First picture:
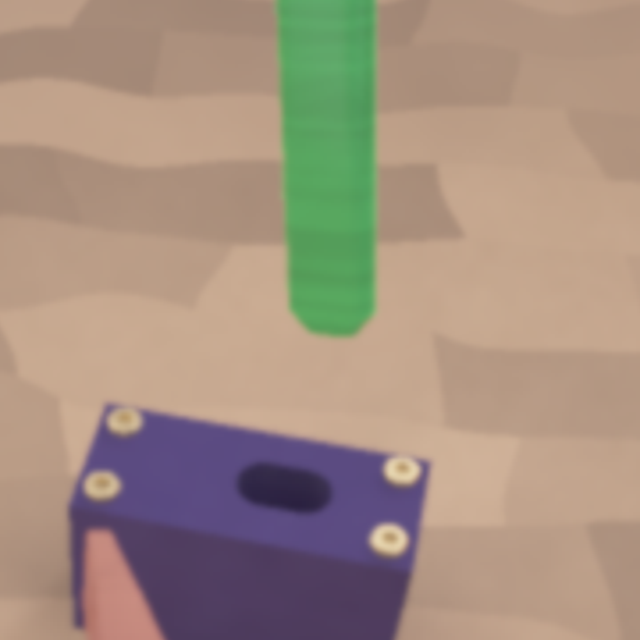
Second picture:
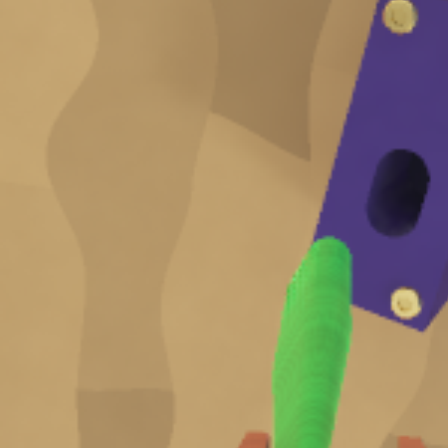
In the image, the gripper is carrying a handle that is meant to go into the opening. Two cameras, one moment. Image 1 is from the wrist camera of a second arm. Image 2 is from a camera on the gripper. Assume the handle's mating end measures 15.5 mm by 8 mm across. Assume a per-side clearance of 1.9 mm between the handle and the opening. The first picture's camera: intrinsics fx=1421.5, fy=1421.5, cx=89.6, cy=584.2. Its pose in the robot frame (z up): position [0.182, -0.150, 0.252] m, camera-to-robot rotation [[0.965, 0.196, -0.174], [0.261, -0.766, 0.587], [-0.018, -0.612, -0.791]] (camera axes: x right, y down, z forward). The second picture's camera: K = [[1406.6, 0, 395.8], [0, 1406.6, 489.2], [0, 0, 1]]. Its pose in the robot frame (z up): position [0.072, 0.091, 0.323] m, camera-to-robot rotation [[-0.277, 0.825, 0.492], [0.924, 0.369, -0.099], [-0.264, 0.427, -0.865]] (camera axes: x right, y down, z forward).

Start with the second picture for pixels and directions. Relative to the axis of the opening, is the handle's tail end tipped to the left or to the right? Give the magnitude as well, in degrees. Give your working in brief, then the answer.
Leading end at (319, 272)
50 mm back along its center line: (312, 343)
If it were straight, that would be at (218, 367)
The difference has a component of 90.7 px to the right
At about 6.18 px/mm, that's 90.7 / 6.18 = 14.7 mm
Its tail end leans asin(14.7 / 50) = 17° that way, so its leading end points to the left
Answer: Right, 17 degrees
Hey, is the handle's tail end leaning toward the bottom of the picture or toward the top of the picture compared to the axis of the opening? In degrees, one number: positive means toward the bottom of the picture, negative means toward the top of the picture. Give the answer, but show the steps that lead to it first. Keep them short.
Leading end at (319, 272)
50 mm back along its center line: (312, 343)
If it were straight, that would be at (218, 367)
The difference has a component of 27.7 px toward the top of the picture
At about 6.14 px/mm, that's 27.7 / 6.14 = 4.5 mm
Its tail end leans asin(4.5 / 50) = 5° that way, so its leading end points toward the bottom of the picture
Answer: -5
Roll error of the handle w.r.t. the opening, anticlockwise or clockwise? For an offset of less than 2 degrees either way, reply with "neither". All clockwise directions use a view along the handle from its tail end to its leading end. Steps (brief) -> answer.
Across its leading end, its midline runs from (307, 265) to (330, 278)
Matched to the opening, that would run from (306, 268) to (331, 276)
So it's rolled about 14° clockwise
Answer: Clockwise
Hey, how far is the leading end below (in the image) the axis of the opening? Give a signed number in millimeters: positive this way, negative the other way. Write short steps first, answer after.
Leading end at (319, 272), opening at (397, 194)
Gap along the axis ≈ 43.8 mm
Pushed straight in, it lands at (383, 211)
Its miss has a component of 18.6 px toward the bottom of the picture
Scale that way ≈ 4.67 px/mm
Offset = 18.6 / 4.67 = 4.0 mm
Answer: 4.0
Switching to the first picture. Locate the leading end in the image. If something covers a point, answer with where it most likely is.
(332, 330)
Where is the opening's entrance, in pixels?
(284, 487)
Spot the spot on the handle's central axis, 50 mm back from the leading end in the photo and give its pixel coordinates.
(326, 29)
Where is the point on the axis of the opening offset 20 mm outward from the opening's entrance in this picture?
(293, 416)
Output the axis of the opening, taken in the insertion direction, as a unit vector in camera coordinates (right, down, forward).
[0.02, 0.61, 0.79]
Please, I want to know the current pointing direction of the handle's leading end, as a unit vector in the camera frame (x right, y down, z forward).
[0.12, 0.81, 0.57]
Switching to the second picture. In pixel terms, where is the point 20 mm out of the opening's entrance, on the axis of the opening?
(370, 218)
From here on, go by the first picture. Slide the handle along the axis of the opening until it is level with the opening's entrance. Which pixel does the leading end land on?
(306, 498)
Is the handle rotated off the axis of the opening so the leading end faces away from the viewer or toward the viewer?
Toward
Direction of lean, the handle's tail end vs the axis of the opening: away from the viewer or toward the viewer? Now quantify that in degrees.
Away, 16 degrees
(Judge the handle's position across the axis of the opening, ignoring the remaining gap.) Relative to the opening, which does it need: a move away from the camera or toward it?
away
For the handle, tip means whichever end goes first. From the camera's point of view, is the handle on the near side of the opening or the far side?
The near side.
